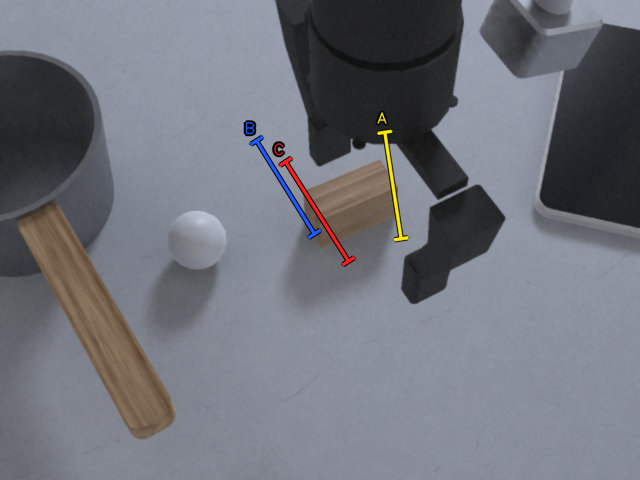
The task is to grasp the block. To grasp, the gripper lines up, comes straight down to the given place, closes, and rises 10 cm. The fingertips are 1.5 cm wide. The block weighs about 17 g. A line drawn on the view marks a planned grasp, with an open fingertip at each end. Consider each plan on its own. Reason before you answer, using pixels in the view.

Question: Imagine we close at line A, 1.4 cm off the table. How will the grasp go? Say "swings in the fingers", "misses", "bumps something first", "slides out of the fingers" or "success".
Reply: Open fingertips: [384, 132] and [401, 238]
Way in: clear.
The fingers overlap it by 1.4 cm from their tips.
They meet a corner or a slope.
That's too steep for friction to hold.
Answer: slides out of the fingers

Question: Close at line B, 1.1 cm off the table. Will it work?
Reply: Open fingertips: [256, 140] and [314, 233]
Way in: a finger hits the block at [328, 211].
Answer: No.
